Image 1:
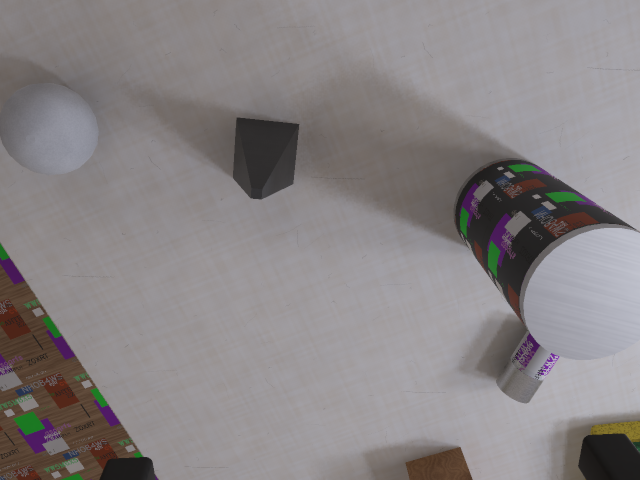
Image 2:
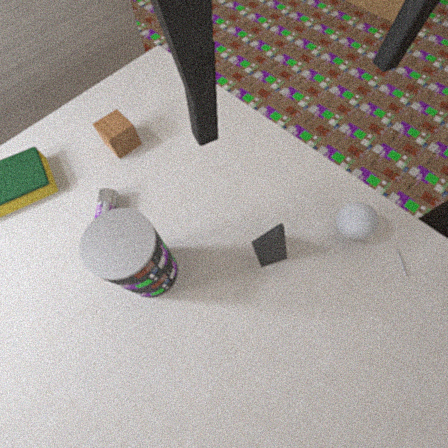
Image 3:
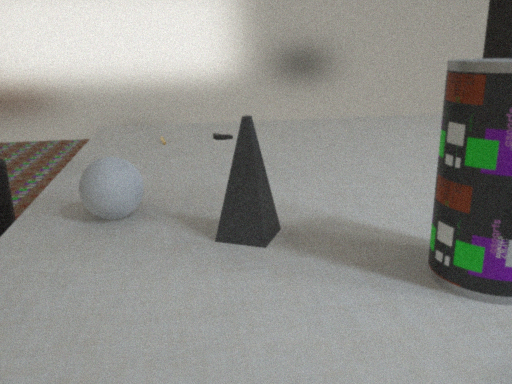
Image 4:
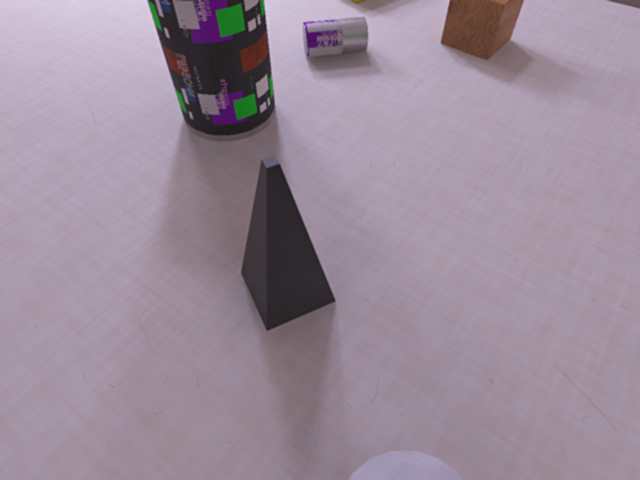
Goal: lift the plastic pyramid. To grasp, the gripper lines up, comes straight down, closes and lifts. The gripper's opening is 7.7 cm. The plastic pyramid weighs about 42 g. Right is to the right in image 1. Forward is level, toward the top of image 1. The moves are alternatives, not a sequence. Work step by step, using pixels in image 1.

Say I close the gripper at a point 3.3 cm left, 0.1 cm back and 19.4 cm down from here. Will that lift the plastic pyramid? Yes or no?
Open fingertips: [177, 180] and [333, 174]
Their height above the table: 6.8 cm
Way in: clear.
The fingers overlap it by 1.7 cm from their tips.
Width at the pads: 1.1 cm
Once gripped, the pads press on it about 10° from head-on.
Weight: about 42 g
Center of mass: [263, 161], 0.3 cm horizontally from the middle of where it's gripped
The pads can hold that.
Answer: Yes

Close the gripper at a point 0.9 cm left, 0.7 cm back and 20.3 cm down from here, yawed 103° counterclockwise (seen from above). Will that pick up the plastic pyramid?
Open fingertips: [284, 109] and [324, 249]
Their height above the table: 5.9 cm
Way in: clear.
Between the pads: nothing. They close 1.0 cm to the side of it.
Answer: No.

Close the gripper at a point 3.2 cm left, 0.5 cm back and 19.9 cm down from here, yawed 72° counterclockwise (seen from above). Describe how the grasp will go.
Open fingertips: [240, 248] and [278, 106]
Their height above the table: 6.3 cm
Way in: clear.
The fingers overlap it by 2.3 cm from their tips.
Width at the pads: 1.4 cm
Once gripped, the pads press on it about 15° from head-on.
Weight: about 42 g
Center of mass: [263, 161], 0.1 cm horizontally from the middle of where it's gripped
The pads can hold that.
Answer: It's held firmly, and lifts cleanly.

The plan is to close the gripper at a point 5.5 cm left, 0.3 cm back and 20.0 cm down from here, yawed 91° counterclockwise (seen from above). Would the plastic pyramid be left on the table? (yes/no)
Open fingertips: [203, 100] and [220, 248]
Their height above the table: 6.2 cm
Way in: clear.
Between the pads: nothing. They close 1.3 cm to the side of it.
Answer: yes

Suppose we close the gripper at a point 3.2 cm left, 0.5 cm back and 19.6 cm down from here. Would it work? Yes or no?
Open fingertips: [181, 185] and [335, 179]
Their height above the table: 6.6 cm
Way in: clear.
The fingers overlap it by 2.0 cm from their tips.
Width at the pads: 1.3 cm
Once gripped, the pads press on it about 15° from head-on.
Weight: about 42 g
Center of mass: [263, 161], 0.0 cm horizontally from the middle of where it's gripped
The pads can hold that.
Answer: Yes

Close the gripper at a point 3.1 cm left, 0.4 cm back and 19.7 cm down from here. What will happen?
Open fingertips: [182, 184] and [336, 178]
Their height above the table: 6.5 cm
Way in: clear.
The fingers overlap it by 2.1 cm from their tips.
Width at the pads: 1.3 cm
Once gripped, the pads press on it about 10° from head-on.
Weight: about 42 g
Center of mass: [263, 161], 0.0 cm horizontally from the middle of where it's gripped
The pads can hold that.
Answer: It's held firmly, and lifts cleanly.

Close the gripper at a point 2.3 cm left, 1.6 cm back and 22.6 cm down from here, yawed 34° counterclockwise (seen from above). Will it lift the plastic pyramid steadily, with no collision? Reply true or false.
Open fingertips: [224, 225] and [335, 147]
Their height above the table: 3.6 cm
Way in: clear.
The fingers overlap it by 1.6 cm from their tips.
They meet a corner or a slope.
That's too steep for friction to hold.
Answer: false

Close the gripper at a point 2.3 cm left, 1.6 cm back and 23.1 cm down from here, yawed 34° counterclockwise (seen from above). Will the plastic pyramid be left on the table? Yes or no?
Open fingertips: [225, 222] and [334, 144]
Their height above the table: 3.1 cm
Way in: clear.
The fingers overlap it by 2.2 cm from their tips.
They meet a corner or a slope.
That's too steep for friction to hold.
Answer: Yes
